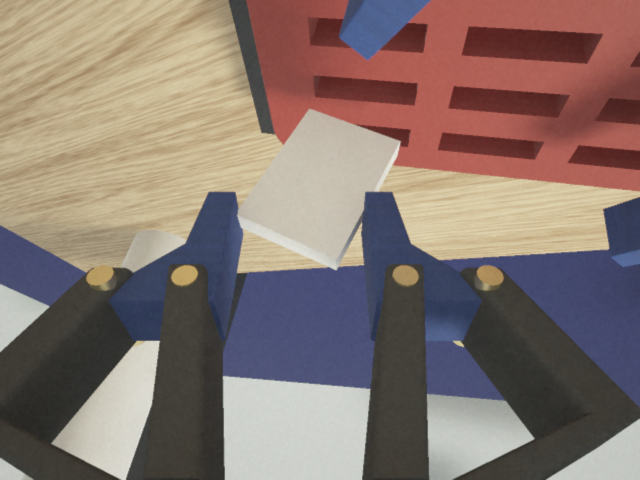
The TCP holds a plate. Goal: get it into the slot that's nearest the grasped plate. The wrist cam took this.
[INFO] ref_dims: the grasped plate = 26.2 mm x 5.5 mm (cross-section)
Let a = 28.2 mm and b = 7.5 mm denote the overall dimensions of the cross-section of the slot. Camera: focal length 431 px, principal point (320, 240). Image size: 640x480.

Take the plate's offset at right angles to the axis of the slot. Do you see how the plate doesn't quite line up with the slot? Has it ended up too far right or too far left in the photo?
It's ended up too far left.

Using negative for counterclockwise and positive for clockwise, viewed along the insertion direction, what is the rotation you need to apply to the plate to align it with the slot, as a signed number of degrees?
-4°

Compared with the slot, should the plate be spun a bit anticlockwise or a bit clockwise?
anticlockwise

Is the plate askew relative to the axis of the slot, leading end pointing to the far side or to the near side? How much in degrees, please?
2° to the near side

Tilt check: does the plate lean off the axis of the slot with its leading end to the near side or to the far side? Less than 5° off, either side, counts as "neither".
neither

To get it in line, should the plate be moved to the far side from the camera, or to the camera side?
To the camera side, 4 mm.

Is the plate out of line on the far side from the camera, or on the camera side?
On the far side from the camera, 4 mm.

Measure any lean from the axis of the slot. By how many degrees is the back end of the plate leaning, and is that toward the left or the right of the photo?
16°, toward the left.

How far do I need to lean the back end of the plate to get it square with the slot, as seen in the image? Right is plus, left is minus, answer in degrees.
16°

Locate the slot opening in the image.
(364, 90)

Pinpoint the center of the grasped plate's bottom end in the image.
(353, 131)

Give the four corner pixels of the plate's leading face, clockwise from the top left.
(309, 108), (400, 140), (397, 155), (310, 122)

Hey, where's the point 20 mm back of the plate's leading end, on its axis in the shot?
(320, 185)

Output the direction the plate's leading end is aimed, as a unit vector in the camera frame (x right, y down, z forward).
[0.45, -0.78, 0.44]

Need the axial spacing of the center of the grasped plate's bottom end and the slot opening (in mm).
12

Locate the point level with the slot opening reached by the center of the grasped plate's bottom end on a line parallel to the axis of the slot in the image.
(359, 101)

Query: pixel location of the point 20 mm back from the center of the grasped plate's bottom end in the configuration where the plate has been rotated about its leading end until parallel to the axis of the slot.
(341, 190)

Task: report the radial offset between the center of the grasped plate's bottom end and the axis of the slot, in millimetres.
4

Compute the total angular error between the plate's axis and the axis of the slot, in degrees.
16
